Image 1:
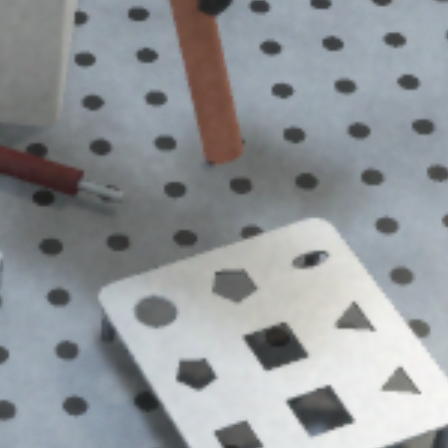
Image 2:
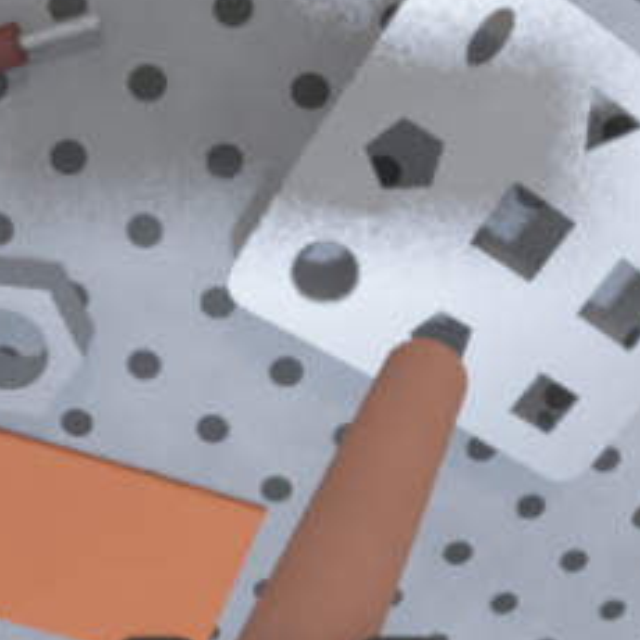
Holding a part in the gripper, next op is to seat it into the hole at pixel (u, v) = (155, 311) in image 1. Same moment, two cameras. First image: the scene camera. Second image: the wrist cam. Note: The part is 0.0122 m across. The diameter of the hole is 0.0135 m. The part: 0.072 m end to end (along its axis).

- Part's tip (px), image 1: (224, 151)
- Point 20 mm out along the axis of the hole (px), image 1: (160, 272)
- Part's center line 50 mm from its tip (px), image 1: (194, 18)
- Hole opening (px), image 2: (325, 273)
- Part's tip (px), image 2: (424, 378)
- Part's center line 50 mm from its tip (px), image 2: (323, 607)
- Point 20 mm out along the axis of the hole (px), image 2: (329, 310)
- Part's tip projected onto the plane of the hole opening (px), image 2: (377, 216)
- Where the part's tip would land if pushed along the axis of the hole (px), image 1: (201, 302)
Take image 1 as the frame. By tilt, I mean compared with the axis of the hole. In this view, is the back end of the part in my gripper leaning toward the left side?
Yes
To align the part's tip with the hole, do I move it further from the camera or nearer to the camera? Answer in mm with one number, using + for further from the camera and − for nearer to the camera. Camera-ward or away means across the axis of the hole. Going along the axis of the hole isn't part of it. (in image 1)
-6.8
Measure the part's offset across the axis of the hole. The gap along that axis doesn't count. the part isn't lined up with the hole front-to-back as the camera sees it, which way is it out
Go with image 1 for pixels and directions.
back, away from the camera
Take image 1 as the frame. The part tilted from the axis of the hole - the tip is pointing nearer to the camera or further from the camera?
Nearer
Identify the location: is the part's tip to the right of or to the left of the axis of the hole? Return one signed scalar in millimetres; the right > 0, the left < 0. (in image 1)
14.9
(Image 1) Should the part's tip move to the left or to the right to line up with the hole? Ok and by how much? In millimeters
Left, 14.9 mm
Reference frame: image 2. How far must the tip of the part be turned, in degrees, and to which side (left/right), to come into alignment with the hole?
18 degrees, left
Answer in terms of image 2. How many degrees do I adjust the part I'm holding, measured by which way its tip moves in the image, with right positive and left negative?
-18°
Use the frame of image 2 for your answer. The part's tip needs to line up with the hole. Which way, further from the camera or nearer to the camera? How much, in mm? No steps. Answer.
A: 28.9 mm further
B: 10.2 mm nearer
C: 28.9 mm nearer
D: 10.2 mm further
D
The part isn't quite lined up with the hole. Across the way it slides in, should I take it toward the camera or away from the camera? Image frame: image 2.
away
